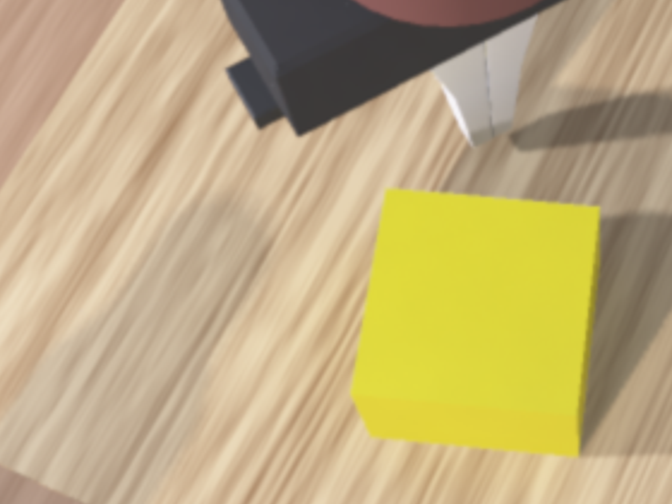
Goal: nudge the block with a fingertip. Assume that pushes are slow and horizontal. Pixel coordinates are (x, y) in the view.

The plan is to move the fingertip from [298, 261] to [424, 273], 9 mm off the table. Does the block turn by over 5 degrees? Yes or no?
Yes
